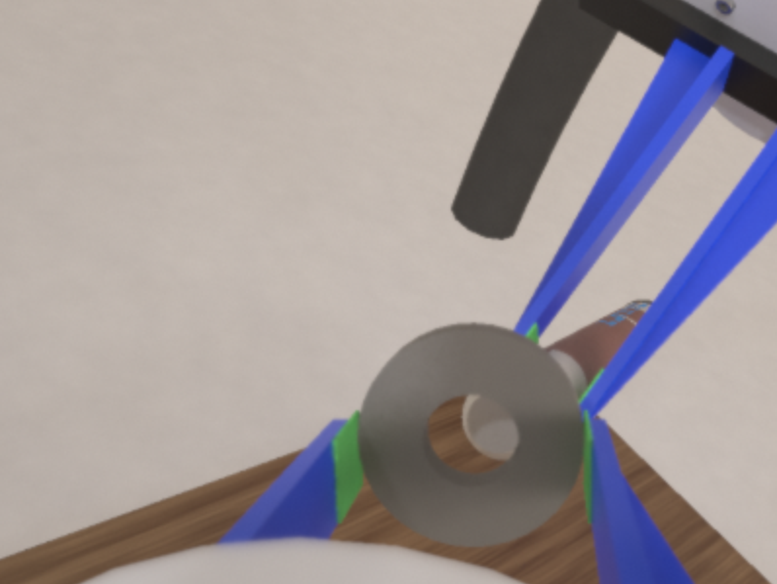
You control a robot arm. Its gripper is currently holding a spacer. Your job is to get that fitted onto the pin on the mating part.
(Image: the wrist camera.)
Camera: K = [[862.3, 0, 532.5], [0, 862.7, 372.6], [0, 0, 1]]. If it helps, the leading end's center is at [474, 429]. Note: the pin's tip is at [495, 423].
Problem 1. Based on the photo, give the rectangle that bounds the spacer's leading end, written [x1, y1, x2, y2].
[366, 323, 582, 530]
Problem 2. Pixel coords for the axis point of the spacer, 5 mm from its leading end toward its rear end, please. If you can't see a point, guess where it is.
[471, 437]
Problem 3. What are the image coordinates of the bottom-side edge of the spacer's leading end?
[475, 531]
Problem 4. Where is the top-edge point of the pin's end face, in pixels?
[494, 393]
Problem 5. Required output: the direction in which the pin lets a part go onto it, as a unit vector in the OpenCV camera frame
[0.35, -0.20, 0.91]
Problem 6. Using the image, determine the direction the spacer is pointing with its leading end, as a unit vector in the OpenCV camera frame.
[0.01, -0.23, 0.97]
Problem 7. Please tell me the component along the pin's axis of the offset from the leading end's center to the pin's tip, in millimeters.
11.2
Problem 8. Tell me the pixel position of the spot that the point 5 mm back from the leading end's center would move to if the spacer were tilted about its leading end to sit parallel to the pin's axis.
[462, 436]
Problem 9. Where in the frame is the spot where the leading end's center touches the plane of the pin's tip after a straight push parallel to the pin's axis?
[496, 415]
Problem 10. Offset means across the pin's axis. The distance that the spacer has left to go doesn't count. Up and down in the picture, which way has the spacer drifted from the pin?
Up
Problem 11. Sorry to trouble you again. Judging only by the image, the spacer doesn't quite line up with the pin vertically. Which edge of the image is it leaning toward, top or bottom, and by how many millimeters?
Top, 1.8 mm
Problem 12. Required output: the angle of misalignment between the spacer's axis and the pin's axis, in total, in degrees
20
